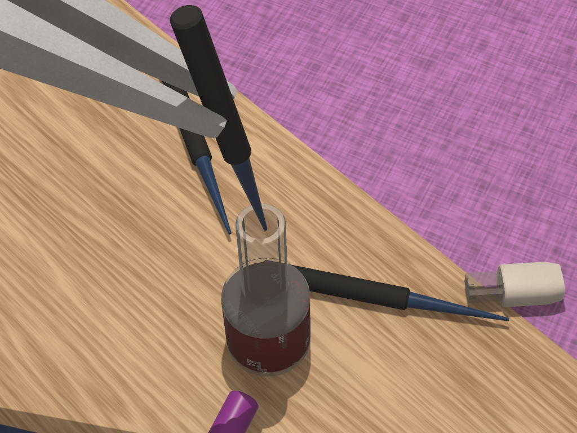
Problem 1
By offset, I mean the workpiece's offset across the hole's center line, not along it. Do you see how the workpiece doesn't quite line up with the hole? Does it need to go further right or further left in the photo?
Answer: It needs to go further left.
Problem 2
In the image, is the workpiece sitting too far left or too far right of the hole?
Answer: Right
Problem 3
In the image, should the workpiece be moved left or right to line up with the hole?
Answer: Left
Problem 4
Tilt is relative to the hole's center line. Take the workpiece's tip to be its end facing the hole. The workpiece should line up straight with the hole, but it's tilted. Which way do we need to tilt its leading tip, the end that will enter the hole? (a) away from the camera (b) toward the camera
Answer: a
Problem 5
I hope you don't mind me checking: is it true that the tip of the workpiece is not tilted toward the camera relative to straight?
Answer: No
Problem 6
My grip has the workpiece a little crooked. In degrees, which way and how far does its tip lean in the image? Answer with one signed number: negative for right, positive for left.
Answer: -10°
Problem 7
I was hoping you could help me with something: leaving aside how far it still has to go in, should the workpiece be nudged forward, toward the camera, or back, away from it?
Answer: back
